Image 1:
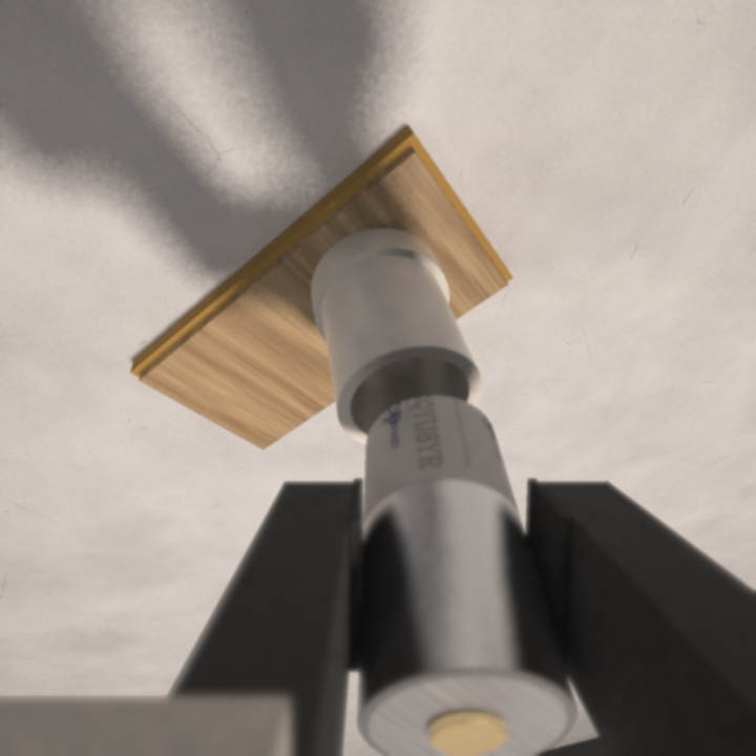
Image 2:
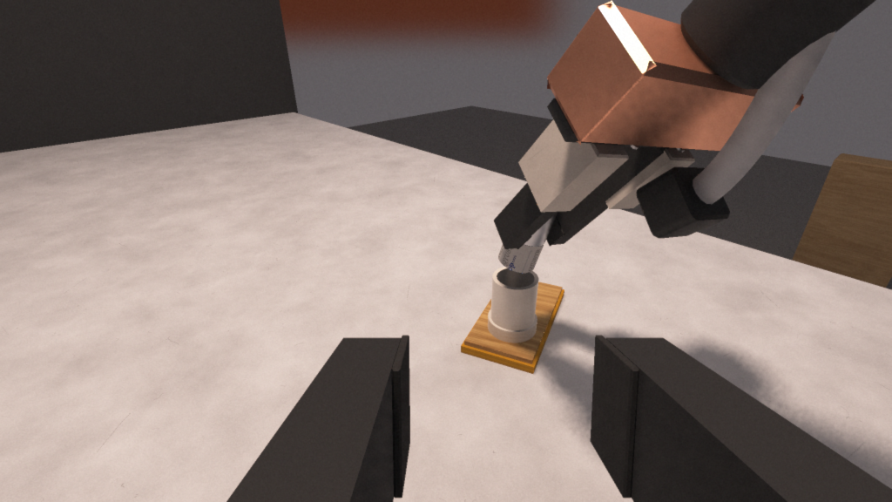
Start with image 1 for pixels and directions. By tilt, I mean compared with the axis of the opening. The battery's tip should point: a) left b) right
a
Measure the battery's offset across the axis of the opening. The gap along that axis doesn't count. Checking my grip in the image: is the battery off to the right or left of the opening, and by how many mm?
Right, 1 mm
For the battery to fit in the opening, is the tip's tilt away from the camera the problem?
Yes
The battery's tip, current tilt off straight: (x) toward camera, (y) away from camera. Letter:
y
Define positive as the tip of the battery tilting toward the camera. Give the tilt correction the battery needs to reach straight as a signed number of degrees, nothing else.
12.9
